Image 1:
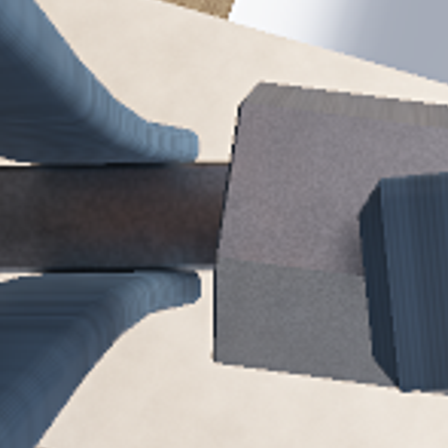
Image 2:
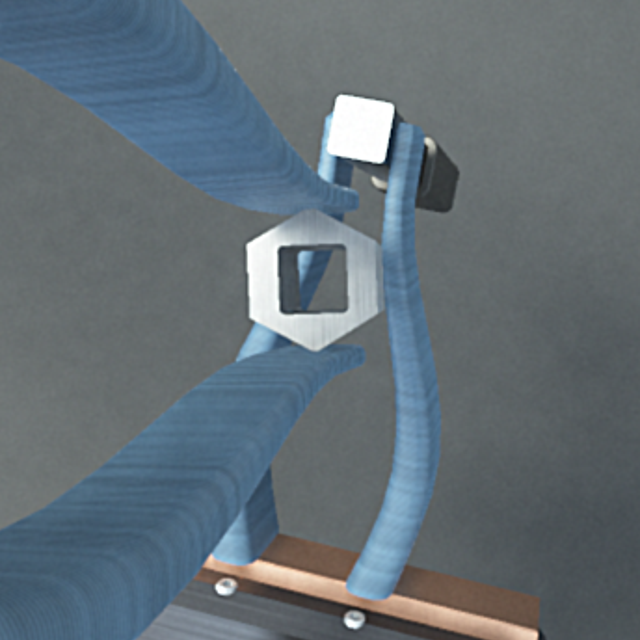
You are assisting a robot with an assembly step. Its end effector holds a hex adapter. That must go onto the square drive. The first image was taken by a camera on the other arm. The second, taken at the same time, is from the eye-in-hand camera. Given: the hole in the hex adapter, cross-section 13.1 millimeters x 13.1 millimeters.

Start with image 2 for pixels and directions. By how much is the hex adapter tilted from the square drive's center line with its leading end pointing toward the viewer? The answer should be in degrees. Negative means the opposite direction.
-7.9
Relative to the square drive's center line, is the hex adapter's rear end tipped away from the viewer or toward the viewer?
toward
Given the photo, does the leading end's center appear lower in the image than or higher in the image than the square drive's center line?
lower
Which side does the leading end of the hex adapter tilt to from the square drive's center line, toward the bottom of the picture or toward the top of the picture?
down
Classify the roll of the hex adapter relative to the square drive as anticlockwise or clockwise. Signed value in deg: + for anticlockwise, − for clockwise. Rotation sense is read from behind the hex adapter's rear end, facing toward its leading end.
13.1
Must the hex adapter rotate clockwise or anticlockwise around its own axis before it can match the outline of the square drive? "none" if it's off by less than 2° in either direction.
clockwise
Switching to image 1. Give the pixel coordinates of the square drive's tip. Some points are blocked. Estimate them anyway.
[249, 215]
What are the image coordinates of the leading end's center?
[234, 217]
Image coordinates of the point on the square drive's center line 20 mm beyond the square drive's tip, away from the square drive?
[417, 213]
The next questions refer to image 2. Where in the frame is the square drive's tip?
[360, 128]
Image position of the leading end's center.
[329, 280]
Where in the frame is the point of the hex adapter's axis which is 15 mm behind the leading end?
[320, 279]
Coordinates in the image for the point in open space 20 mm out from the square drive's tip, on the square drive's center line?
[337, 110]
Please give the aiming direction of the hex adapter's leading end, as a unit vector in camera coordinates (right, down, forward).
[-0.02, -0.03, 1.00]
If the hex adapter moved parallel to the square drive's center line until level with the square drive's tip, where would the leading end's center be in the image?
[333, 280]
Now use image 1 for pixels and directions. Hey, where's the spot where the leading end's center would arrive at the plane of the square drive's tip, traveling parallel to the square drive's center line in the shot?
[201, 218]
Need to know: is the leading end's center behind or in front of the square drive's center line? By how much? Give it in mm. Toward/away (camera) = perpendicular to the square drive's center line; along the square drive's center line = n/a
34.1 mm in front
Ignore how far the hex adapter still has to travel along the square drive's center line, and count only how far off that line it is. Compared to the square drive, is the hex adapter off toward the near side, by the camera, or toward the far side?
Toward the near side, 34.1 mm.
